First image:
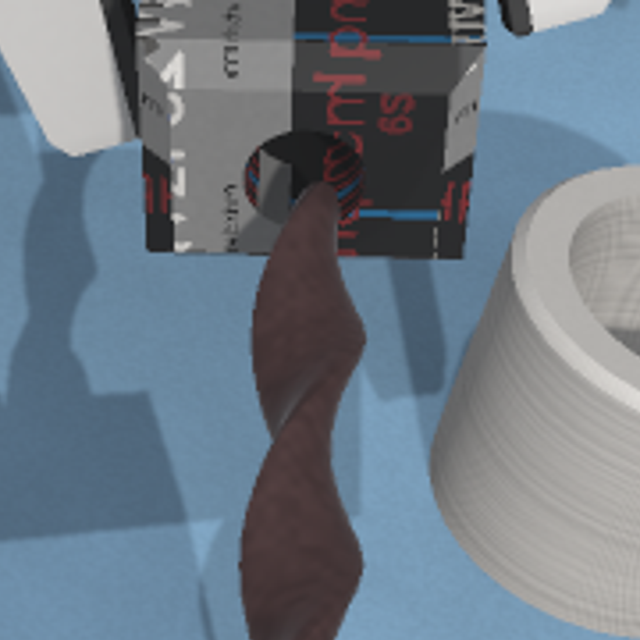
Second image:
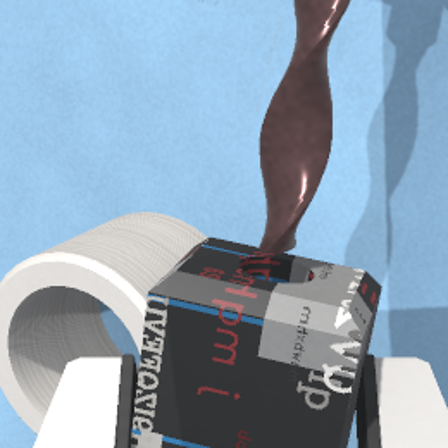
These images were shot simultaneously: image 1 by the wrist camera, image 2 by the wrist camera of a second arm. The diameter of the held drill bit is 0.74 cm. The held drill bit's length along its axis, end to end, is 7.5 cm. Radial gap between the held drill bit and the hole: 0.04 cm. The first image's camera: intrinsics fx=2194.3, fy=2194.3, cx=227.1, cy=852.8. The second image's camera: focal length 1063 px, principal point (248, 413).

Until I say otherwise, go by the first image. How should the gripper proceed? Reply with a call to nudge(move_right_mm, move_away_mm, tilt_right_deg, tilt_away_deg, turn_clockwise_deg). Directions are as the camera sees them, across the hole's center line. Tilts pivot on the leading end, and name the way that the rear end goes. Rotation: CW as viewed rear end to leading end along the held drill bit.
nudge(-0.6, -1.9, 0, 0, 0)
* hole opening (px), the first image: (305, 181)
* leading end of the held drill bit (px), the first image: (312, 225)
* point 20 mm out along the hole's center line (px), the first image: (297, 403)
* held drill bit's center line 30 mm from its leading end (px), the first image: (301, 576)
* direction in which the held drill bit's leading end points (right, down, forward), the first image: [0.04, -0.84, 0.54]
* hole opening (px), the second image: (276, 269)
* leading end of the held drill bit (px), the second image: (277, 245)
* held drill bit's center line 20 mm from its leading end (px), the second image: (310, 51)
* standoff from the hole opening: 2.0 mm
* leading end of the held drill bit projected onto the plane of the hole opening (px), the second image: (274, 263)
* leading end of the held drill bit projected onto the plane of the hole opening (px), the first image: (313, 204)
